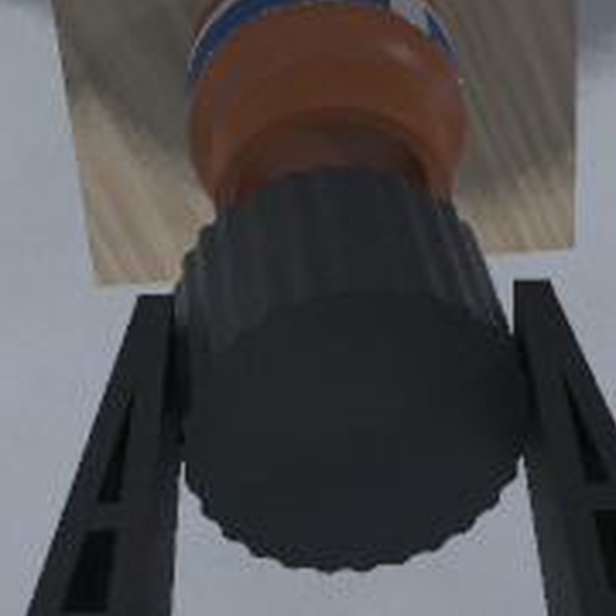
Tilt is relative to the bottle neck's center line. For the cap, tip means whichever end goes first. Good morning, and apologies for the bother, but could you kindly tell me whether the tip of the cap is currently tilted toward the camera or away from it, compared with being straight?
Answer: Away

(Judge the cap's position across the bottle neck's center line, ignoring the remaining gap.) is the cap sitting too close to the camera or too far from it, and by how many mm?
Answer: too close to the camera, 1 mm

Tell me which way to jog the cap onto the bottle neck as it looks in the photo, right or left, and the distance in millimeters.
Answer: Right, 1 millimeter

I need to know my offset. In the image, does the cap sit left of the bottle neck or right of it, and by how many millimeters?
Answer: Left of it, 1 mm

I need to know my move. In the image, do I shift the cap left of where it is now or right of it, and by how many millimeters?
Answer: Right of it, 1 mm

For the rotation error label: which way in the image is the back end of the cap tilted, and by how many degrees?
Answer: Right, 4°

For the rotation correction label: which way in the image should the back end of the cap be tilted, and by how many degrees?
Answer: Left, 4°
